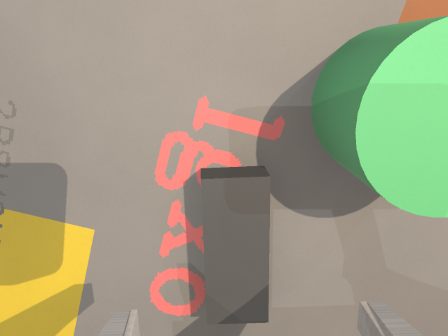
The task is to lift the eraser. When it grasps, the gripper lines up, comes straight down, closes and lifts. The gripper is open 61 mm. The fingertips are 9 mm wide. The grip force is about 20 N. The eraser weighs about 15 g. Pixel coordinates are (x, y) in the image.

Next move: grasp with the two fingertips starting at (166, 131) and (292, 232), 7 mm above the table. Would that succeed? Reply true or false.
false
